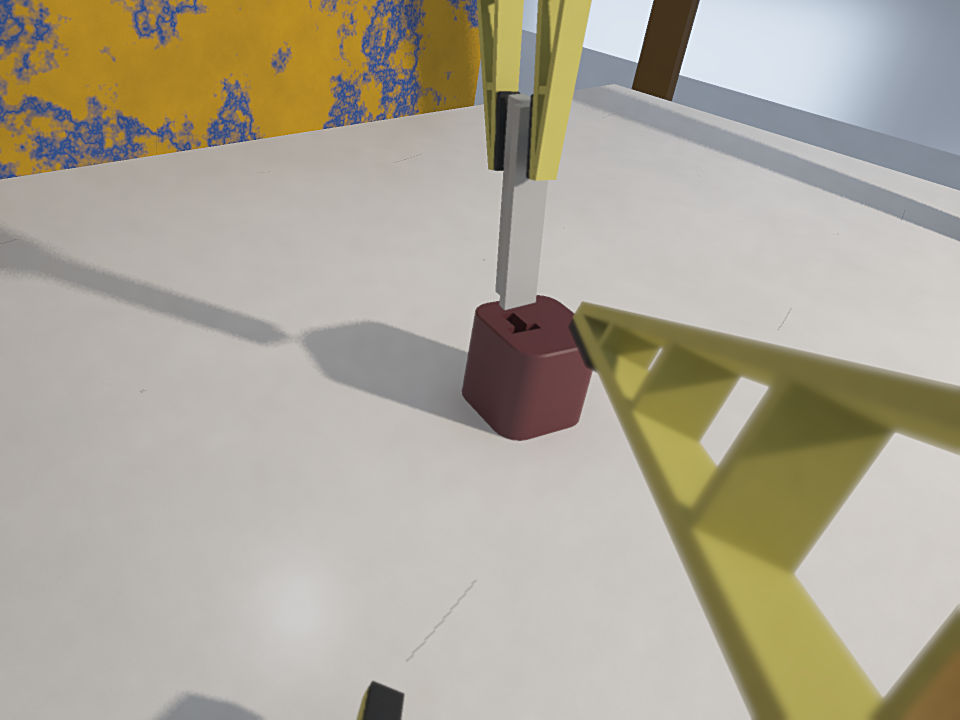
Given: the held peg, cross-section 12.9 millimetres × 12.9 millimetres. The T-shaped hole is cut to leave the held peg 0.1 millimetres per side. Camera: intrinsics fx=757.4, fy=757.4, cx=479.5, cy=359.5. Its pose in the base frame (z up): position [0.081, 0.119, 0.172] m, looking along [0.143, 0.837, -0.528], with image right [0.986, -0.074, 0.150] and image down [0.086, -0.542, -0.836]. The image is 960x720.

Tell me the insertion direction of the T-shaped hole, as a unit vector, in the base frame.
[0.00, 0.00, -1.00]
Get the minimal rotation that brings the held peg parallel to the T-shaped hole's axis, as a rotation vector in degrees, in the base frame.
[-2, 6, 0]
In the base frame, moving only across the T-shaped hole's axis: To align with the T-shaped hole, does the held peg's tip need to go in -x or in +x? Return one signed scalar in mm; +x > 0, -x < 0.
4
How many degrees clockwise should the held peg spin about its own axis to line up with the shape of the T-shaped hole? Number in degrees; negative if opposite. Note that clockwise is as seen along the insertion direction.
-2.6
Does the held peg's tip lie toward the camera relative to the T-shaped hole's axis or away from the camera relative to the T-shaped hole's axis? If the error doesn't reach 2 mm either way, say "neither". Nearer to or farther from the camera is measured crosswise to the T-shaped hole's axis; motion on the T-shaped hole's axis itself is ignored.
toward
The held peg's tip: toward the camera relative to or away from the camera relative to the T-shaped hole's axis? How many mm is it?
toward, 3 mm
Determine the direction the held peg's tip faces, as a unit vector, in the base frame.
[0.10, 0.03, -0.99]
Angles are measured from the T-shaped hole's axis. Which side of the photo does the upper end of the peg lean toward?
The left.
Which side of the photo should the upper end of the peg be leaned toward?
The right.
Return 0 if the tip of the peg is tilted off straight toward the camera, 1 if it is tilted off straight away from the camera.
1
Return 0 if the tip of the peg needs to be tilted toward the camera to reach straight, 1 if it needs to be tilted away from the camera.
0
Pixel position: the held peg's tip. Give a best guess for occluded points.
(510, 297)
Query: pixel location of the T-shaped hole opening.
(517, 322)
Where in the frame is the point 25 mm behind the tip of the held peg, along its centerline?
(516, 234)
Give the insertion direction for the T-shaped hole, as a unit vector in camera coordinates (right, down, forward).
[-0.15, 0.84, 0.53]
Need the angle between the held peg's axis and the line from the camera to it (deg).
60.5 degrees
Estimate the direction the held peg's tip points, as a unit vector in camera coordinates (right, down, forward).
[-0.05, 0.82, 0.56]
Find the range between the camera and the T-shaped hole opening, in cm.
28.1 cm
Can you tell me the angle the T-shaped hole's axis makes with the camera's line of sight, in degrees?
61.5 degrees
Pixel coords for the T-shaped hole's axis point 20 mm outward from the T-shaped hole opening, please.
(526, 273)
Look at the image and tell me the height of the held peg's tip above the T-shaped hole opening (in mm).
11 mm
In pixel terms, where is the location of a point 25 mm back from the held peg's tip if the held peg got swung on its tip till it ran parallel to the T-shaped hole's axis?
(523, 233)
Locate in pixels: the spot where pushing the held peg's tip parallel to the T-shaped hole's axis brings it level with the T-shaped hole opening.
(505, 323)
